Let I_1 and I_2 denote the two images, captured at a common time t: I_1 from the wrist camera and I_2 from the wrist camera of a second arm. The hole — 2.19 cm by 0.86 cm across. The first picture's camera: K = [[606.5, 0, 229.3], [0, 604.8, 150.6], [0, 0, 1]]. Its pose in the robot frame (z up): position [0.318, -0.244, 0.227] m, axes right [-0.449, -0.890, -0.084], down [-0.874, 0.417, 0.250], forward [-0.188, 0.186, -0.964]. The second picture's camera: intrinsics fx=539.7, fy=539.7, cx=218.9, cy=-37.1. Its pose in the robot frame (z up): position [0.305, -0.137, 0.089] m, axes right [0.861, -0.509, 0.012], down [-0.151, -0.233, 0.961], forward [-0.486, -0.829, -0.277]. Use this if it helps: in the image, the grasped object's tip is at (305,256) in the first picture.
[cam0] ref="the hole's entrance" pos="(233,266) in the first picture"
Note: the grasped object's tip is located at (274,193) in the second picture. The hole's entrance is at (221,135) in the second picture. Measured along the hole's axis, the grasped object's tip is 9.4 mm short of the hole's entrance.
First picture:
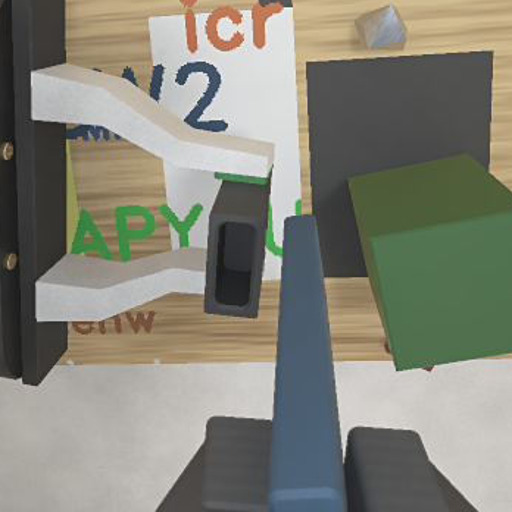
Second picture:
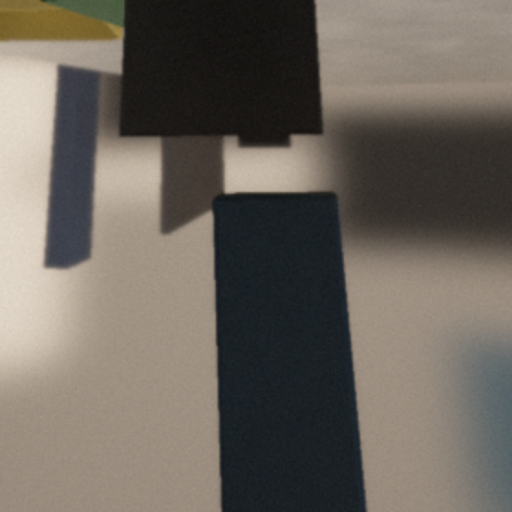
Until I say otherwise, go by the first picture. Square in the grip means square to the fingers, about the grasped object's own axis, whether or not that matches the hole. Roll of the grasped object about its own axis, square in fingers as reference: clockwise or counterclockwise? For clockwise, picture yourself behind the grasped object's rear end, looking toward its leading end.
Counterclockwise

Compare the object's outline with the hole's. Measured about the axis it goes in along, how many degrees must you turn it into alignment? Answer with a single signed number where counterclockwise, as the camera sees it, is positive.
-13 degrees

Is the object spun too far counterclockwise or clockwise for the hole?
Counterclockwise

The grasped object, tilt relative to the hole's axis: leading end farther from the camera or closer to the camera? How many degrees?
1° farther

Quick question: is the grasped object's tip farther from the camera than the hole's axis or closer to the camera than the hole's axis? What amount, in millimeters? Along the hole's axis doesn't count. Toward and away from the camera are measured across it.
9 mm closer

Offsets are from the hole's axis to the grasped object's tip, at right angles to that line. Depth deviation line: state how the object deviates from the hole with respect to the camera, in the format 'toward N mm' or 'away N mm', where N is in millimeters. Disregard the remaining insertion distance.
toward 9 mm

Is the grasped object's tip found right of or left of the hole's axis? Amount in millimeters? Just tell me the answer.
16 mm right

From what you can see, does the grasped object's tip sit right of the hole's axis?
Yes
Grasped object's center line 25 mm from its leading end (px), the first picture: (307,310)
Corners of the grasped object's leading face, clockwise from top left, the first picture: (286,218), (312,215), (323,294), (298,297)
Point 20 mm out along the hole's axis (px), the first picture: (224,308)
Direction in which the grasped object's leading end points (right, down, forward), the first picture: [0.11, -0.23, 0.97]
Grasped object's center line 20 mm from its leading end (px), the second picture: (283,334)
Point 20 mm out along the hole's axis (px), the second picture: (222,296)
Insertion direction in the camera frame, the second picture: [-0.01, -0.96, 0.30]
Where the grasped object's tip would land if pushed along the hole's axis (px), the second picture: (272,134)
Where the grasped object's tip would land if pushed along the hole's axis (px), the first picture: (304,240)
